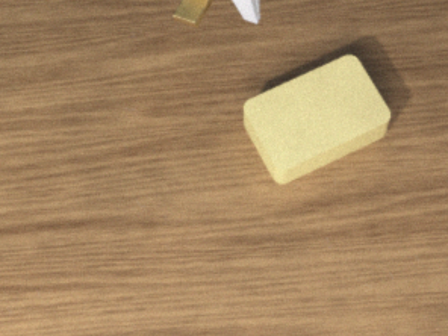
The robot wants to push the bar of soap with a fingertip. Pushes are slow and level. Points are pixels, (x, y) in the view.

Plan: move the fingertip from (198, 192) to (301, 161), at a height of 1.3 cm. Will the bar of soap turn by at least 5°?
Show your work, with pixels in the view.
In the view, it goes mostly right.
The center of mass is at (316, 118).
The push's line passes below the center of mass.
Pushing right, below the center of mass, turns it counterclockwise.
Answer: Yes
